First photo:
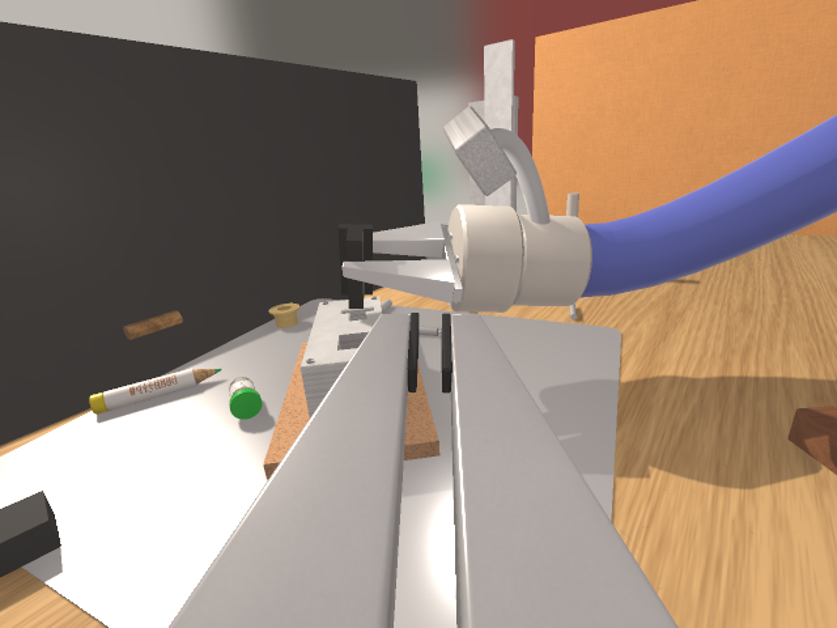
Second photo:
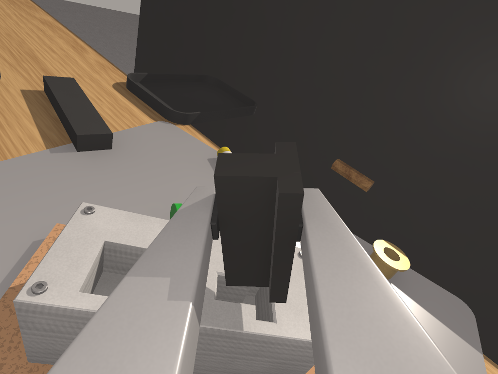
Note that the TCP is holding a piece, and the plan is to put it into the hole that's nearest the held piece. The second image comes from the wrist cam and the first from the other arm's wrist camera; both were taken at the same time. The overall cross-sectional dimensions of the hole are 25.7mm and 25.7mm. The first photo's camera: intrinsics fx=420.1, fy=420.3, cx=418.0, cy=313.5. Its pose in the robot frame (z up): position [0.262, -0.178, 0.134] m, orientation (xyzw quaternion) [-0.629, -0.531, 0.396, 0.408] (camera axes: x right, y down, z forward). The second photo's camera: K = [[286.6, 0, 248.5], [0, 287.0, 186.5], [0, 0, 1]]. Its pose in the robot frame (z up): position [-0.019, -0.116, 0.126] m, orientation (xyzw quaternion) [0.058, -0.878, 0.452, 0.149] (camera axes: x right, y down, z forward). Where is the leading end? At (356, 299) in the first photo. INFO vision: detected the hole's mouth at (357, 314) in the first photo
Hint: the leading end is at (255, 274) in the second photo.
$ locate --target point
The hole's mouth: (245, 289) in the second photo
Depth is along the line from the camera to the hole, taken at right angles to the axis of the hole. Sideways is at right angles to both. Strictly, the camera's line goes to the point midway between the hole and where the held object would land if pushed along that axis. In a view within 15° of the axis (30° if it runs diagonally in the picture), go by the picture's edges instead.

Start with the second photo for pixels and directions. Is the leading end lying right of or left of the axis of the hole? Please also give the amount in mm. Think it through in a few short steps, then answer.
Leading end at (255, 274), hole at (245, 289)
Gap along the axis ≈ 12.2 mm
Pushed straight in, it lands at (246, 291)
Its miss has a component of 2.2 px right
Scale that way ≈ 2.24 px/mm
Offset = 2.2 / 2.24 = 1.0 mm
Answer: Right, 1.0 mm

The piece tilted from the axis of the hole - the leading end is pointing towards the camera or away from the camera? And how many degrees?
Away, 13°
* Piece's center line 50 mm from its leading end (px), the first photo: (355, 243)
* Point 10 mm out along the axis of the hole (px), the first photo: (356, 302)
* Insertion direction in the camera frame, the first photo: [0.07, 0.93, 0.35]
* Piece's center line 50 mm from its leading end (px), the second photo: (257, 186)
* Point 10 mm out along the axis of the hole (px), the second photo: (252, 276)
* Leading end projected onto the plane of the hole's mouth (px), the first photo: (358, 313)

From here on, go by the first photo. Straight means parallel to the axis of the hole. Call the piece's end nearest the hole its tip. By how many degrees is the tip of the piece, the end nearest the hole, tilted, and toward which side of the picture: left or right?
5° to the left
